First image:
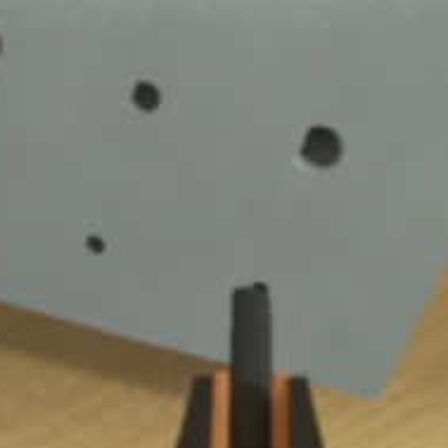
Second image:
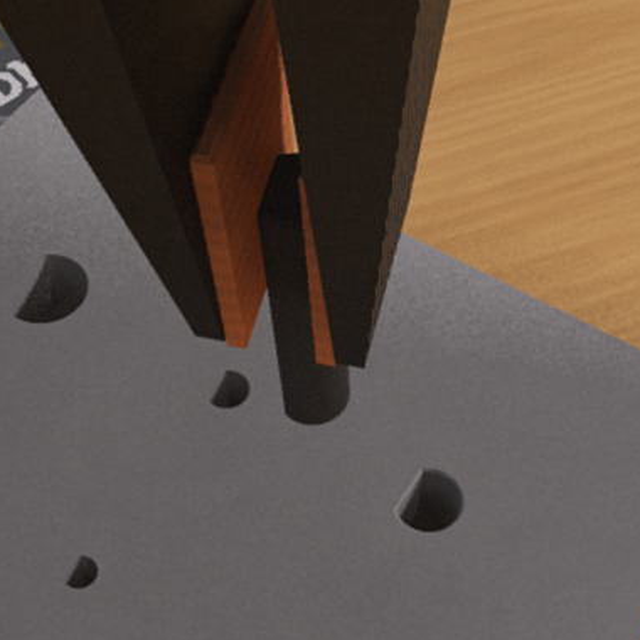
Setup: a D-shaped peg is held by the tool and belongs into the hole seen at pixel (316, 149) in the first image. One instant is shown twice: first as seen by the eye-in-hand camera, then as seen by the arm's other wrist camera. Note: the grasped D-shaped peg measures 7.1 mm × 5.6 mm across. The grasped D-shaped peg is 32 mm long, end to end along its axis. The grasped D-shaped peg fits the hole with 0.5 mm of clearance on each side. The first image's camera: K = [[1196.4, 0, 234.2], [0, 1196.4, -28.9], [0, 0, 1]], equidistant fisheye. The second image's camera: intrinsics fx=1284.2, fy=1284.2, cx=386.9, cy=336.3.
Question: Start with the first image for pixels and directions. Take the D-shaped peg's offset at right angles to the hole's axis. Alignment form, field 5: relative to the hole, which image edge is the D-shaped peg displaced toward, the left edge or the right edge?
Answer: Left edge
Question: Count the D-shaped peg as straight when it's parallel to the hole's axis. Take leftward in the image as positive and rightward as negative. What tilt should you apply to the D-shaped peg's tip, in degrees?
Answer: 1.9°
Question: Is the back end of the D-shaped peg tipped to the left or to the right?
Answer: left
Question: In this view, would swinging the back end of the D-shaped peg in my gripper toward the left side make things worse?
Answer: Yes
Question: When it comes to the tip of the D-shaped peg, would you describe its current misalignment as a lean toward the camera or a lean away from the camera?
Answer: Toward
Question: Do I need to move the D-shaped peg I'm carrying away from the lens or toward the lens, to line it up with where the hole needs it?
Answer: I need to move it toward the lens.
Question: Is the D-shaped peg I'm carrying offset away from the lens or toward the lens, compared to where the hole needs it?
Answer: It's offset away from the lens.
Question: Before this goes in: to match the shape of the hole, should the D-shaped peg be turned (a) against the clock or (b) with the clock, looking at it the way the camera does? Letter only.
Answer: b
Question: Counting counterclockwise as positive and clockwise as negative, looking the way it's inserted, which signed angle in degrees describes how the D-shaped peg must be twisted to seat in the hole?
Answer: -18.5°
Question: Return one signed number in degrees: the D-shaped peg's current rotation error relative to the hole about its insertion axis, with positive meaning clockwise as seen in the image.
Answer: -18.5
